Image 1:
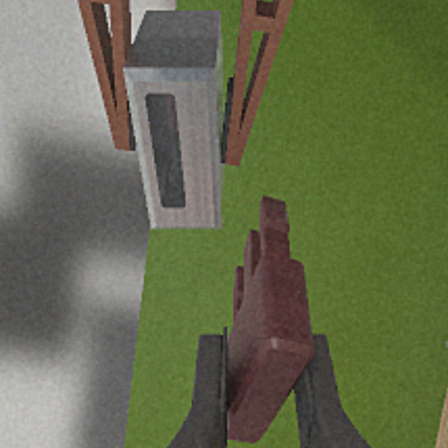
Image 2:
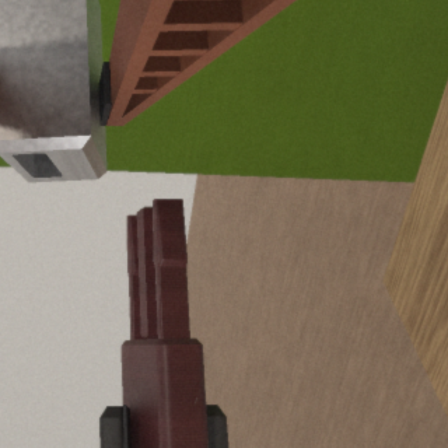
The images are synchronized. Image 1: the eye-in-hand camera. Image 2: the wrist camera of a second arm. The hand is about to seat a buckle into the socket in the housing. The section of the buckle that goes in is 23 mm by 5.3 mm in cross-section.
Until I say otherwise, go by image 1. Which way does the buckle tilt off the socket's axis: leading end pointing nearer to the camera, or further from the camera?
Further
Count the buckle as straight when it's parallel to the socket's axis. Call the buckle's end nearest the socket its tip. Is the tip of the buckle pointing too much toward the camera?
No
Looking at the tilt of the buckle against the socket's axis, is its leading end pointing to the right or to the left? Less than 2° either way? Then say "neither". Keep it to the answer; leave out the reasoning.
neither
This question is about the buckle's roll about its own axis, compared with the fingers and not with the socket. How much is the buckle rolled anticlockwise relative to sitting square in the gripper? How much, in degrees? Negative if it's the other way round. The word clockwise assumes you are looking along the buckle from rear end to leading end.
-18
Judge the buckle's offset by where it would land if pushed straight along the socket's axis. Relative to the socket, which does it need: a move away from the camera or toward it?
toward
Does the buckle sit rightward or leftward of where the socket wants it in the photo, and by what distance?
Rightward, 20.8 mm
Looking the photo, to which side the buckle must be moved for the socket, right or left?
Left
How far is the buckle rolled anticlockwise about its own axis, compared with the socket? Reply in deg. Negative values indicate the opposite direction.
-18
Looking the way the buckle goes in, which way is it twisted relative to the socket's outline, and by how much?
Clockwise, 18°
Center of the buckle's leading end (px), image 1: (258, 239)
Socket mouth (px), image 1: (167, 156)
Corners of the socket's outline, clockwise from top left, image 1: (144, 93), (174, 93), (186, 208), (161, 208)
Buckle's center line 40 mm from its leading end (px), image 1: (261, 373)
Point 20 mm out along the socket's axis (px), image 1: (156, 211)
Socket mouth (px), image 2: (39, 166)
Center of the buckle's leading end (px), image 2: (153, 208)
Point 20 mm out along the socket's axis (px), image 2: (41, 282)
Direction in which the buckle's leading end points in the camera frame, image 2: [-0.01, -0.96, 0.28]
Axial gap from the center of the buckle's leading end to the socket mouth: 0.62 cm
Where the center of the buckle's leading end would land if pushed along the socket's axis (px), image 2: (151, 176)
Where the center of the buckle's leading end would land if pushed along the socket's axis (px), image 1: (257, 223)
